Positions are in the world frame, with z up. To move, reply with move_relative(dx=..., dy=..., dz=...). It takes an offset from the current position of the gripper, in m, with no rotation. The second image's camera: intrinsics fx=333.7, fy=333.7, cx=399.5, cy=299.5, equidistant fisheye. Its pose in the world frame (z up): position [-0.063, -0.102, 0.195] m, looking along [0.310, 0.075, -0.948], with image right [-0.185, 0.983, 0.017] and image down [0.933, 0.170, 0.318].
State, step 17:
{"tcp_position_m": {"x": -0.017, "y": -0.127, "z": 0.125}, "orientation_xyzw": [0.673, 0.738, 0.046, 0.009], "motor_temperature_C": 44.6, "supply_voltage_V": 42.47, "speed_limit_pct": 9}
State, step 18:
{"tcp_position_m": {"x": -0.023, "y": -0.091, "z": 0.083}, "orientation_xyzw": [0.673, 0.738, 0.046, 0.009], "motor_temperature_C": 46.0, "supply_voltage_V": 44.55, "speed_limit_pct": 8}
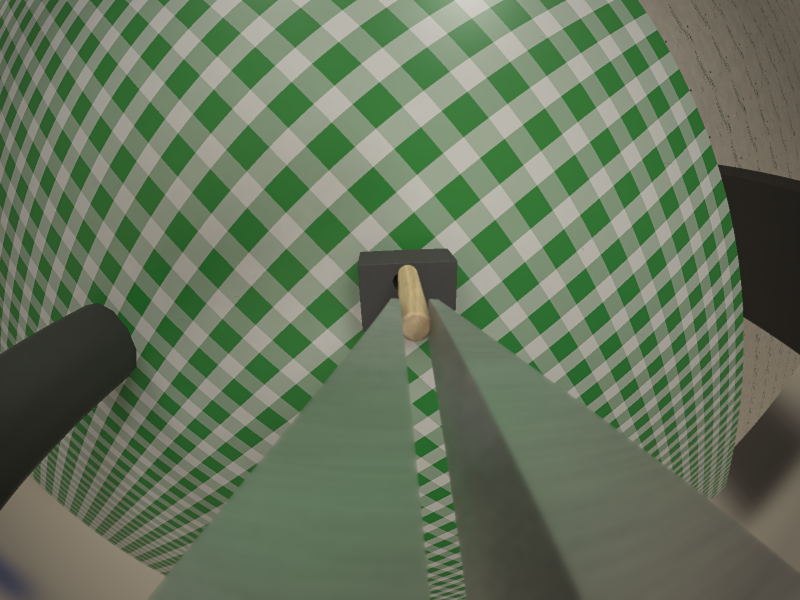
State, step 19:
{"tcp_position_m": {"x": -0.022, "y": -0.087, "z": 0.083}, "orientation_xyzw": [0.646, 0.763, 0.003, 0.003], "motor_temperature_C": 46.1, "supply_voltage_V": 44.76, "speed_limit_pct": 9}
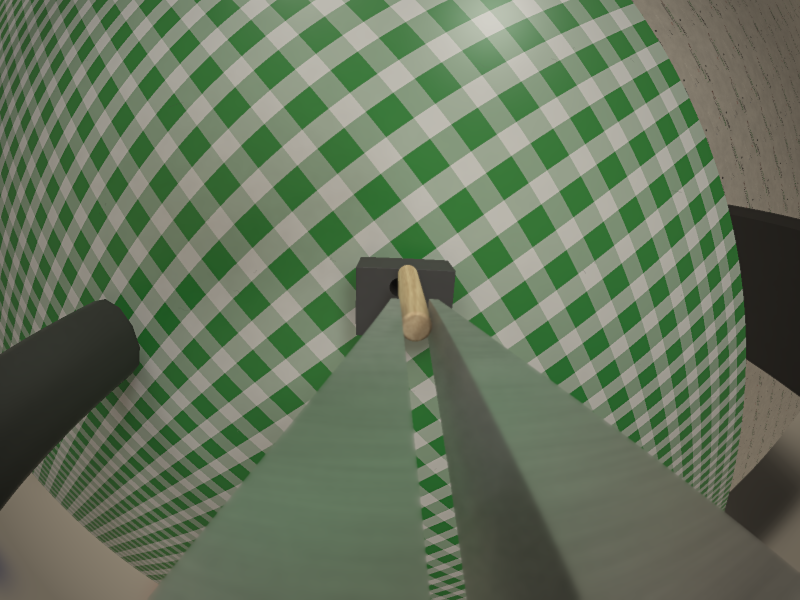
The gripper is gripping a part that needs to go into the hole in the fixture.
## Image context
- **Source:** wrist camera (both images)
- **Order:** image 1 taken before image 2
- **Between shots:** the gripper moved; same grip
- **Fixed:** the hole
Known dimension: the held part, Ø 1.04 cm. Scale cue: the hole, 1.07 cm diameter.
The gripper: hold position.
move_relative(dx=0.000, dy=0.000, dz=0.000)

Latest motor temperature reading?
46.1 C

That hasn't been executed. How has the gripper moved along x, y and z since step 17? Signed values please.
{"x": -0.005, "y": 0.040, "z": -0.042}
